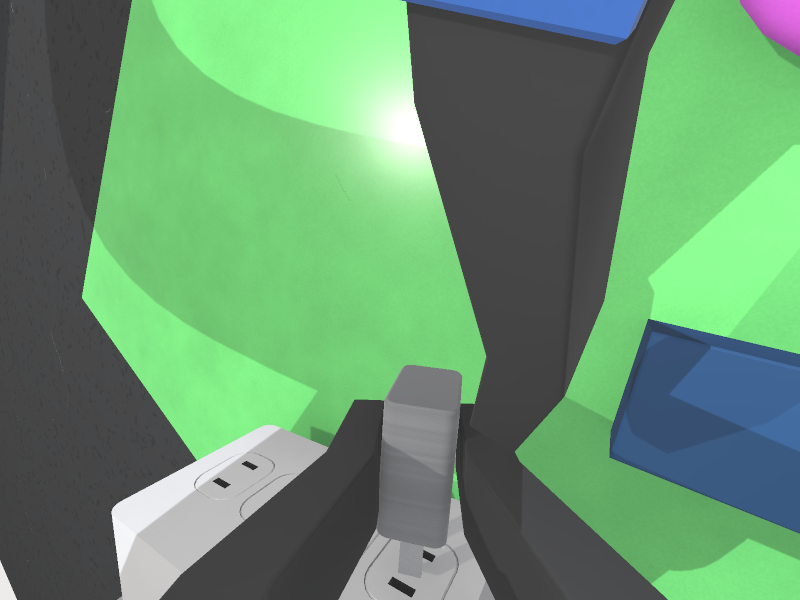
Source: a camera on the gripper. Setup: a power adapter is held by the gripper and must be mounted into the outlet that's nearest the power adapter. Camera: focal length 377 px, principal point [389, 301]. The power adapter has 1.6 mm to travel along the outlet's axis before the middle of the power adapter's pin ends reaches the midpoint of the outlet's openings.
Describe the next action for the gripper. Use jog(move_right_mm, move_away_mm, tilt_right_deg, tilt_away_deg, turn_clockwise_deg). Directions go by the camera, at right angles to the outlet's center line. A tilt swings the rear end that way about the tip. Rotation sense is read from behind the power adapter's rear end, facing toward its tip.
jog(0.1, -2.8, -2, -2, 19)

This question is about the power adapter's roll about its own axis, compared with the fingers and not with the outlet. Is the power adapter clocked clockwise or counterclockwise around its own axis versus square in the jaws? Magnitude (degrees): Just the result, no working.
clockwise, 7 degrees
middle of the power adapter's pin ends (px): [413, 555]
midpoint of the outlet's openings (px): [412, 569]
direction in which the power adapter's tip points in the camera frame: [-0.06, 0.98, 0.17]
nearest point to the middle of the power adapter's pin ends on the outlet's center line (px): [412, 564]
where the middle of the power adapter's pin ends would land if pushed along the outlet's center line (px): [412, 560]
